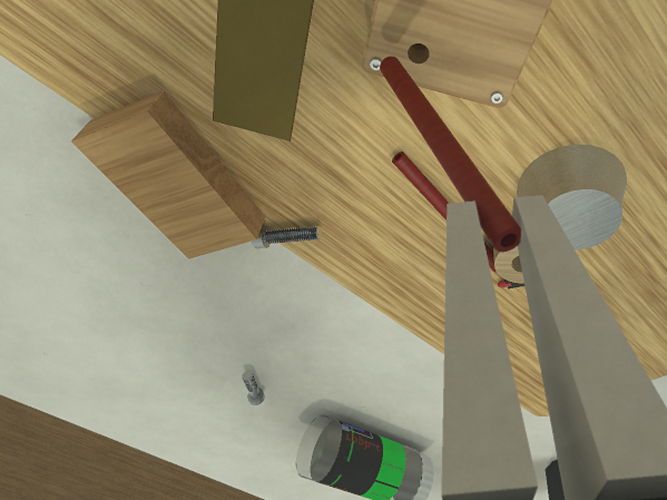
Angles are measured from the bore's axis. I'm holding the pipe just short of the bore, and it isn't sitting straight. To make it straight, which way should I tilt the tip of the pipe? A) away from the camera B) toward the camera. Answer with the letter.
B
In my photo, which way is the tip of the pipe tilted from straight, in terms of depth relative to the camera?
Away from the camera
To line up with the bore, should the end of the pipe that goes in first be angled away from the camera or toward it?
toward
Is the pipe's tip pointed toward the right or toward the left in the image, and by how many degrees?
Toward the left, 20.8°
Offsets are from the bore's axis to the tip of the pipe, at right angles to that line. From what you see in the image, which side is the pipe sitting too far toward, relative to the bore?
The left
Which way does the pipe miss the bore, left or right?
left
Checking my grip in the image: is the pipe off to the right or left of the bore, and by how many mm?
Left, 9.6 mm
